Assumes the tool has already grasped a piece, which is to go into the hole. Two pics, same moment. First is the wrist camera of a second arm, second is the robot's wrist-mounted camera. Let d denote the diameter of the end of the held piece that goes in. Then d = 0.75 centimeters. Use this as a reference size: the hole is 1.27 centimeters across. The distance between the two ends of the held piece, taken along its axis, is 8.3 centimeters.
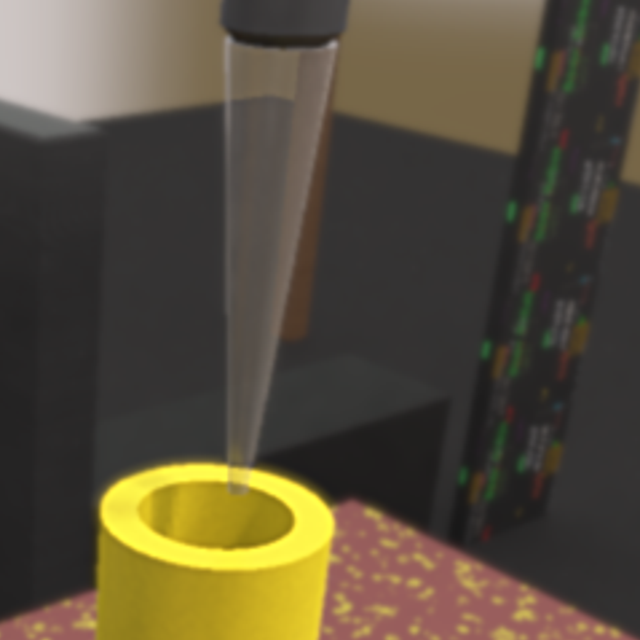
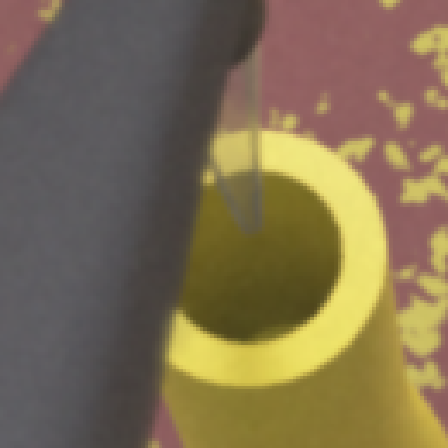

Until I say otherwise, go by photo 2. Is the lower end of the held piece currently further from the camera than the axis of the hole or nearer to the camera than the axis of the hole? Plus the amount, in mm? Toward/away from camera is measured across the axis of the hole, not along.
Further, 1.4 mm
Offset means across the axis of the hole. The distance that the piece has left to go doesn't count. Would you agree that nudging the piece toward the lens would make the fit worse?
No
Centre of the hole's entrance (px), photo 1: [216, 513]
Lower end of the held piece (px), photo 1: [237, 491]
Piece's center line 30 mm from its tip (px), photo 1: [275, 96]
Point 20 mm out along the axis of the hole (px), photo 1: [238, 268]
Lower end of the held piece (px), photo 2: [251, 223]
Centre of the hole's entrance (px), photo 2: [252, 255]
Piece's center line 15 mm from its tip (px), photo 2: [228, 141]
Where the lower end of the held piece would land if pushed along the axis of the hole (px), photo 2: [254, 234]
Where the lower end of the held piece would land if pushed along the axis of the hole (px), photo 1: [235, 514]
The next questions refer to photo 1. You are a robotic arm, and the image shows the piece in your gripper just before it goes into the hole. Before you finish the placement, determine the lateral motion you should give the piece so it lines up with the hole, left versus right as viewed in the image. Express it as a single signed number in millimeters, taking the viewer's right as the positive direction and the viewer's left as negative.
-1.5 mm
